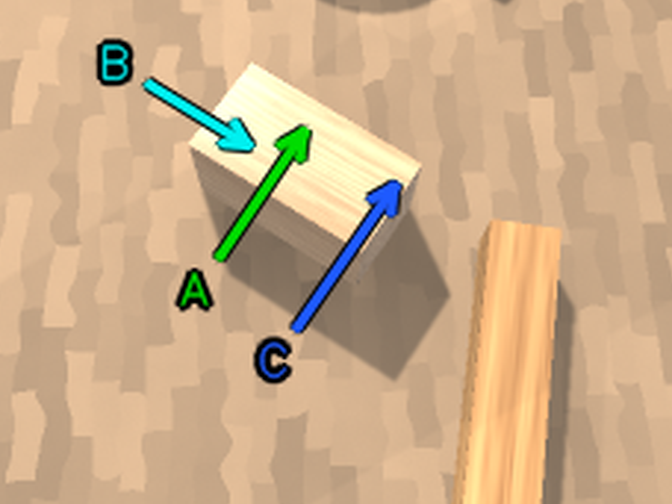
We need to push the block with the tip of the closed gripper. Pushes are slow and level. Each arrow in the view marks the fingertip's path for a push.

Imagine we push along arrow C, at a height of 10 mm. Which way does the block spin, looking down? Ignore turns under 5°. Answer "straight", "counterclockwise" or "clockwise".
counterclockwise
